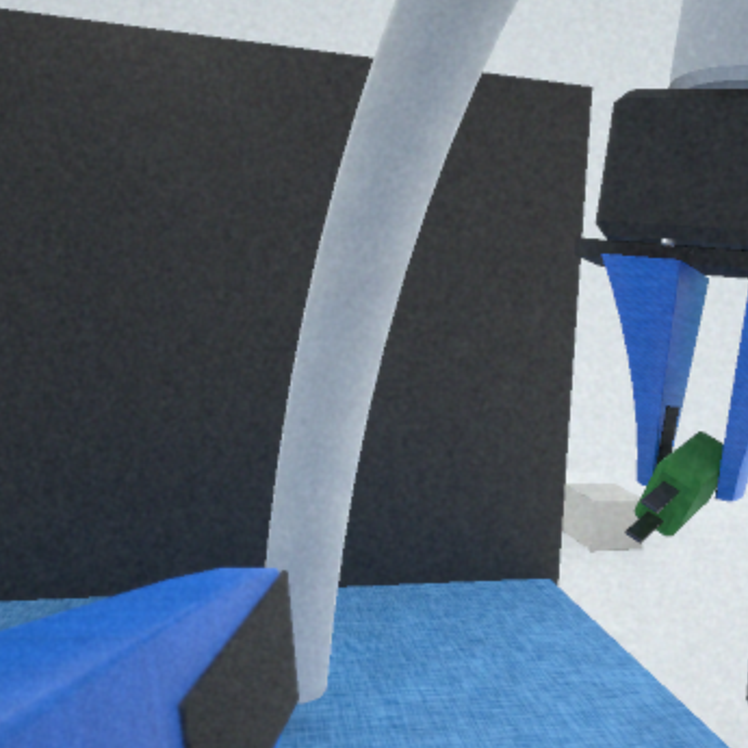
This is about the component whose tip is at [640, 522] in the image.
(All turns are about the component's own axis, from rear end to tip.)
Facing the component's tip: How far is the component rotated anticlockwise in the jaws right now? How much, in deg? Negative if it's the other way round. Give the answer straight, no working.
-22
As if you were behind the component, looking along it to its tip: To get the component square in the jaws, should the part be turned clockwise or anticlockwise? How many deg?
22 deg clockwise
